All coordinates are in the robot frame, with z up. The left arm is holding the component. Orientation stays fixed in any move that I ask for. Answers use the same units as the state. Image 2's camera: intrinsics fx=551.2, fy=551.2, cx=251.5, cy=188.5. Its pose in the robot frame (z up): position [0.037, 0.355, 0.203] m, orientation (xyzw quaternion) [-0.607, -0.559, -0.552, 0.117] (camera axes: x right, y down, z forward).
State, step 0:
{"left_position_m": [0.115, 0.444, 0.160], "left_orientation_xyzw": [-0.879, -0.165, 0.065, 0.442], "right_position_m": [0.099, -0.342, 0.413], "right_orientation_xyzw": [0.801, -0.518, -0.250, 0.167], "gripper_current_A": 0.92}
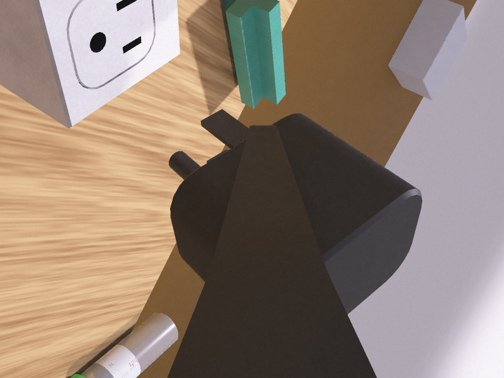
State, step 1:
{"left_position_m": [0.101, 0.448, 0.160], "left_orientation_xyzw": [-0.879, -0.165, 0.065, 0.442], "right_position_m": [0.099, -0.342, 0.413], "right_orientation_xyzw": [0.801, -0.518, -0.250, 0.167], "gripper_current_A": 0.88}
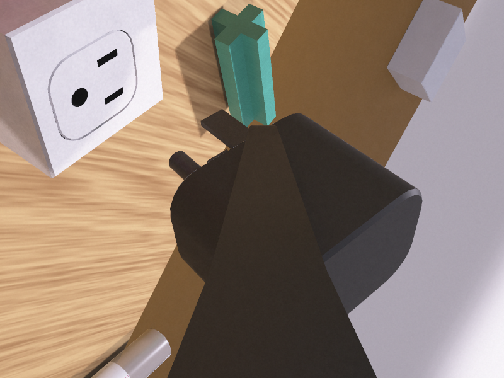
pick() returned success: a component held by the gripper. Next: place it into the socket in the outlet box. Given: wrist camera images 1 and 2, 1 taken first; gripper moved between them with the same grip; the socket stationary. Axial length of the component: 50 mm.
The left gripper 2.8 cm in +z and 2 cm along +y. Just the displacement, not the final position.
[0.000, 0.020, 0.028]
